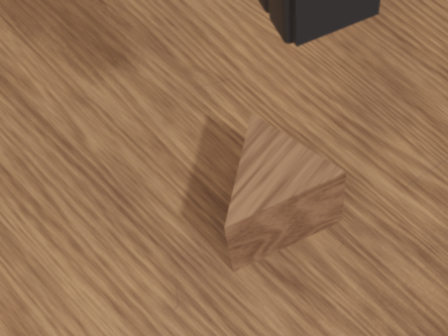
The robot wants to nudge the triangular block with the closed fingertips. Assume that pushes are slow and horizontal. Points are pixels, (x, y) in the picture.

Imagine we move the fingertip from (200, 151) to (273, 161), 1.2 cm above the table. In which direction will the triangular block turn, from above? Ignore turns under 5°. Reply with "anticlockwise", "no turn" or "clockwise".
clockwise
